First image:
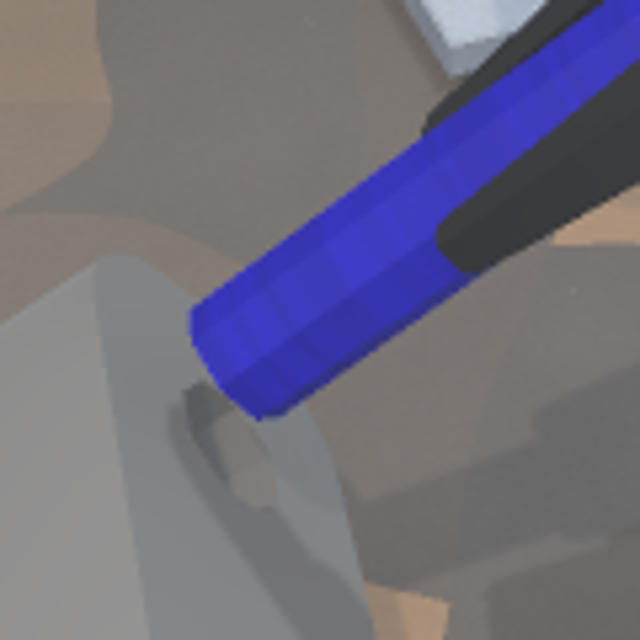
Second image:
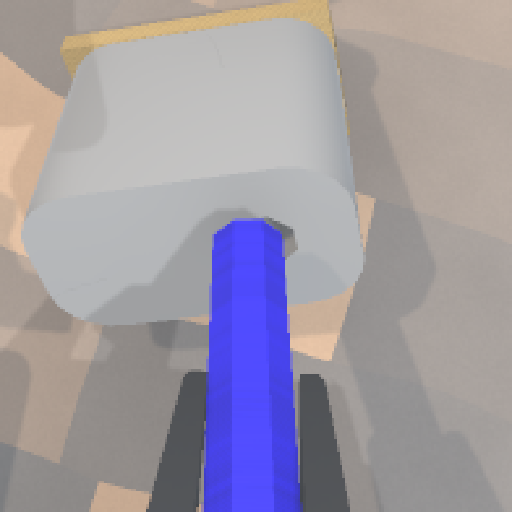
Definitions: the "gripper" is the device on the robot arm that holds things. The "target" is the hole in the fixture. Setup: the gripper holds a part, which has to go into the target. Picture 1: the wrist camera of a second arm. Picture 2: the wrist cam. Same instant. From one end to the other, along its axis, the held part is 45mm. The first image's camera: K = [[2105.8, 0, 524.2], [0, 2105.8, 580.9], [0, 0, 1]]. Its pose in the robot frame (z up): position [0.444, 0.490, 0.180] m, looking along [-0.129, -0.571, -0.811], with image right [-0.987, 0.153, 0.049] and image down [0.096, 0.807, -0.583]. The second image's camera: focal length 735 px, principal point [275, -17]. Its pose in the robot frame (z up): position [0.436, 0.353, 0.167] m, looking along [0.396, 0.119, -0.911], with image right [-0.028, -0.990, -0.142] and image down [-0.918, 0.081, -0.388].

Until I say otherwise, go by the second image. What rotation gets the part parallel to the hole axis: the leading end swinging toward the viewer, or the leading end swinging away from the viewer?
Toward

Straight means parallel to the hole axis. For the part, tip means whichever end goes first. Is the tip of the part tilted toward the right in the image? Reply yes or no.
no

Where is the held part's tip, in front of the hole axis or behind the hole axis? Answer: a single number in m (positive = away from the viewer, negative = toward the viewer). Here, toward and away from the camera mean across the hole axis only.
-0.0080

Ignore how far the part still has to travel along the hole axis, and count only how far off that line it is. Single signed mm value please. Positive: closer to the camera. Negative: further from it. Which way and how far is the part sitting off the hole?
8.0

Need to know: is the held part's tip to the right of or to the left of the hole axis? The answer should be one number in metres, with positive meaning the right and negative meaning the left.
-0.0019

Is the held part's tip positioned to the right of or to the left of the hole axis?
Left
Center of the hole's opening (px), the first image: [232, 445]
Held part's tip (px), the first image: [234, 364]
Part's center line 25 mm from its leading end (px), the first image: [475, 190]
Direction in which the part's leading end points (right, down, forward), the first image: [-0.80, 0.51, 0.32]
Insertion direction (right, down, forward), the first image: [-0.83, 0.46, 0.32]
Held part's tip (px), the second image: [247, 244]
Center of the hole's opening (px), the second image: [259, 243]
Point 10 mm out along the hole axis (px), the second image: [258, 296]
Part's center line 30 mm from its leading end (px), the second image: [250, 446]
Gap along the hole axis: 0.0066 m
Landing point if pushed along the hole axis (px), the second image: [248, 210]
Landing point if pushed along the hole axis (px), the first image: [171, 404]
